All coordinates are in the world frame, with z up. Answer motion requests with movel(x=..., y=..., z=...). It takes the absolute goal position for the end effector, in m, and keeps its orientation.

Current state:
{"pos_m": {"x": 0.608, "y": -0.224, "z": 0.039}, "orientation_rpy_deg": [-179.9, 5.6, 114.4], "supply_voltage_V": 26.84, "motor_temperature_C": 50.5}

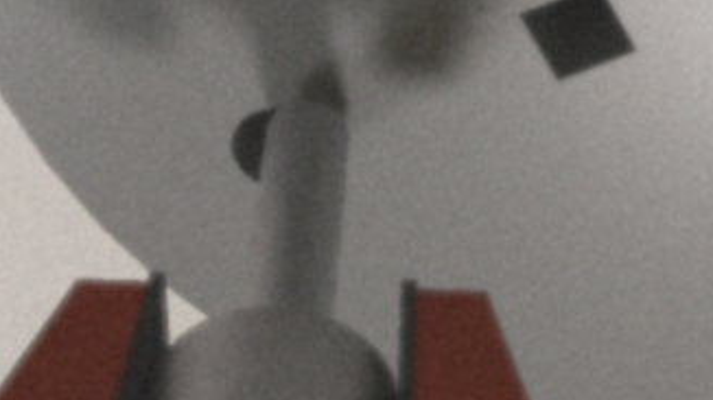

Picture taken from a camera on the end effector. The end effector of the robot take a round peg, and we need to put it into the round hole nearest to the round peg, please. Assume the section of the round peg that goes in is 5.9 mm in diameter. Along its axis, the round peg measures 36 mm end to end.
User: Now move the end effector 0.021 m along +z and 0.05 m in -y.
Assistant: movel(x=0.608, y=-0.274, z=0.060)

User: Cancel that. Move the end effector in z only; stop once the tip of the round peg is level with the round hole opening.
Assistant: movel(x=0.608, y=-0.224, z=0.037)
